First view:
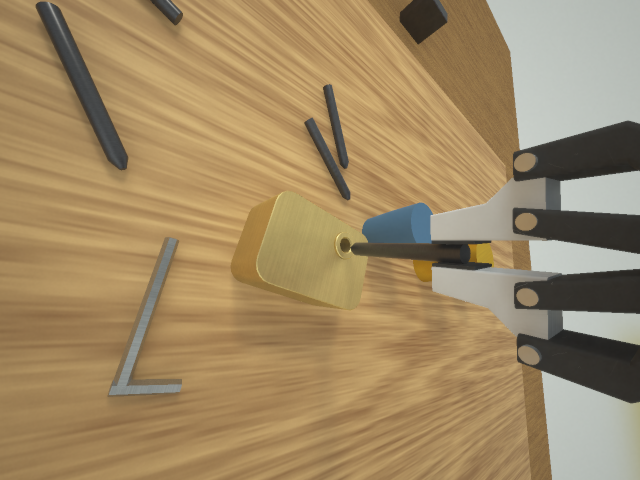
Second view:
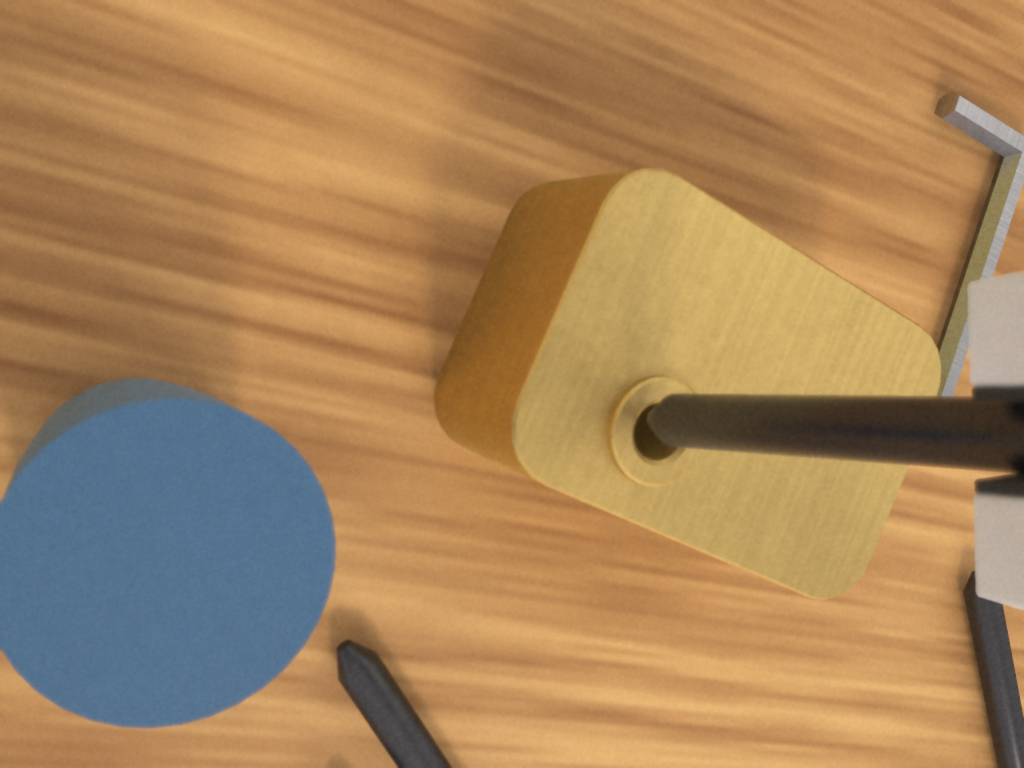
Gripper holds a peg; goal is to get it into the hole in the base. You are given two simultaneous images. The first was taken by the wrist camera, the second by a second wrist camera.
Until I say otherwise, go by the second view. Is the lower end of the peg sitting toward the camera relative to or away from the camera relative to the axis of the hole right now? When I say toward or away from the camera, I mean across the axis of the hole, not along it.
toward

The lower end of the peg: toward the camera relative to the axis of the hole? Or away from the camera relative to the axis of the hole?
toward

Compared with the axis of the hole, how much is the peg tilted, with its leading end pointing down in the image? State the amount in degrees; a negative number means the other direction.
8.2

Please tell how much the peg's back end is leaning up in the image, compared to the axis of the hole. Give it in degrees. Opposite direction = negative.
8.2

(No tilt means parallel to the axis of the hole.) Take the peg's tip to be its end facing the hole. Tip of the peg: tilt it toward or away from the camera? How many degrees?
Away, 5.9°

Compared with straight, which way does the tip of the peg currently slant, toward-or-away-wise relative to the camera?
Toward the camera

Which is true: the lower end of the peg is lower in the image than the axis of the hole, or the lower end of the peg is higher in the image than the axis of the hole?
higher
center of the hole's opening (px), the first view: [346, 245]
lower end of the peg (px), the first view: [352, 248]
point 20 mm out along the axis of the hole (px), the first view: [375, 241]
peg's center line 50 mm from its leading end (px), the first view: [437, 252]
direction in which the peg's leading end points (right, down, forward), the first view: [-0.53, 0.00, 0.85]
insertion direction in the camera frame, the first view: [-0.63, 0.12, 0.77]
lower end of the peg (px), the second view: [654, 419]
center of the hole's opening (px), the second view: [661, 432]
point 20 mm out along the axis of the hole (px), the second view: [753, 458]
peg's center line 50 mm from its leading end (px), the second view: [1008, 434]
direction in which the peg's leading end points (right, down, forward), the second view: [-0.53, 0.00, 0.85]
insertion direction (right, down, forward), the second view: [-0.41, -0.11, 0.91]
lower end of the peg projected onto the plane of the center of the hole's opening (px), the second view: [647, 417]
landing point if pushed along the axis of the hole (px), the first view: [349, 249]

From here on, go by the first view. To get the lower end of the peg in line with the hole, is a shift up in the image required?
yes

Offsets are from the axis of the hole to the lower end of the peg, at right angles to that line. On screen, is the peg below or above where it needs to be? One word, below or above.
below
